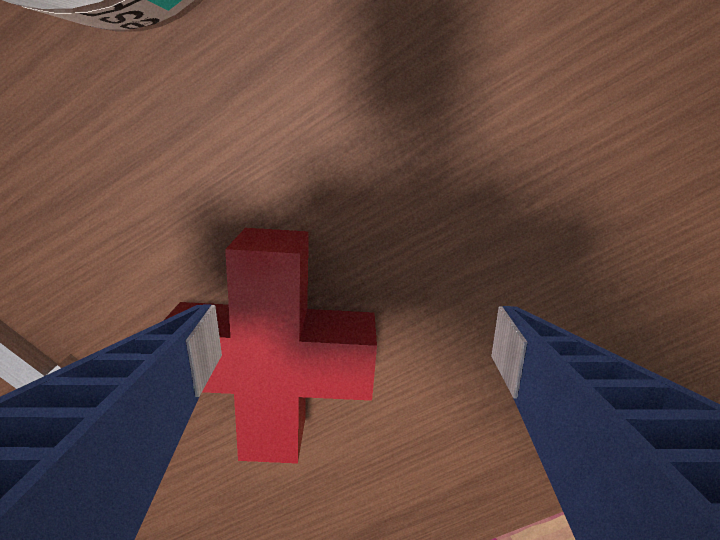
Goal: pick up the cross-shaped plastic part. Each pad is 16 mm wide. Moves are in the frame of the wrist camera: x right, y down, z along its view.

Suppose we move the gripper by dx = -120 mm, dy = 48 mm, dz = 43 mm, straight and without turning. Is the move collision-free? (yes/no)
yes

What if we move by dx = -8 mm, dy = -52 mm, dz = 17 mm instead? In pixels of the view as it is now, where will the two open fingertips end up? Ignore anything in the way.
(212, 158) and (453, 159)

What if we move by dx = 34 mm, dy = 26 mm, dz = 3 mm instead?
(342, 422) and (611, 423)

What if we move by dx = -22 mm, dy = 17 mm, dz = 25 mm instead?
(178, 371) and (404, 372)

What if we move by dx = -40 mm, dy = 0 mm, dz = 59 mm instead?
(171, 309) and (353, 310)

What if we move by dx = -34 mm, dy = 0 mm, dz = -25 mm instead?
(21, 347) and (376, 349)
